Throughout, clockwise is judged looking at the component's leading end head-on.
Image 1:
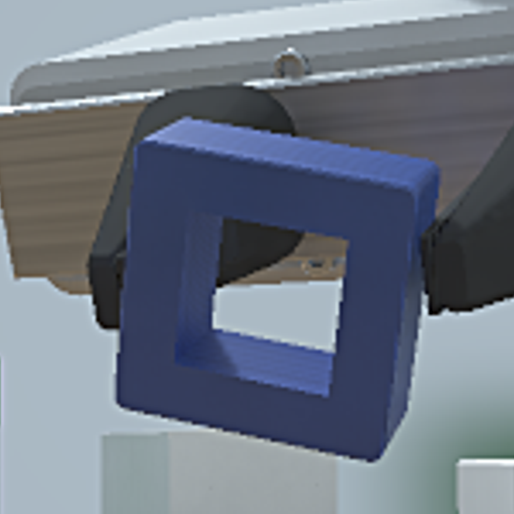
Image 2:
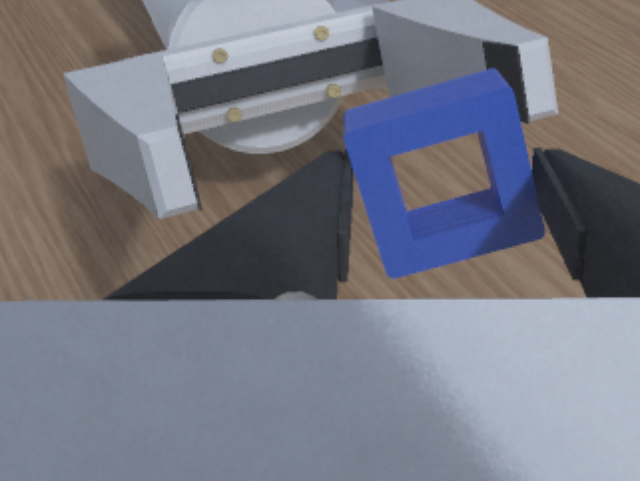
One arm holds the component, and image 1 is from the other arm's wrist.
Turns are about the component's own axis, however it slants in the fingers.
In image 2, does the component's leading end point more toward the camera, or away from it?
Away
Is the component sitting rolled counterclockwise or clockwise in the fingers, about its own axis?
Clockwise
